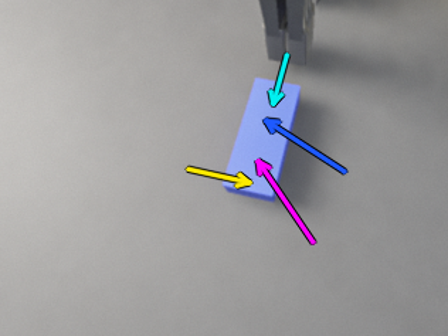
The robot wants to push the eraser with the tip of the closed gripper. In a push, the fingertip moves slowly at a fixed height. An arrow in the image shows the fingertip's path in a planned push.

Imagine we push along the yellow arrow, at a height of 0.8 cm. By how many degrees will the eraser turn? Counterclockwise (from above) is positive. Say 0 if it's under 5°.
33
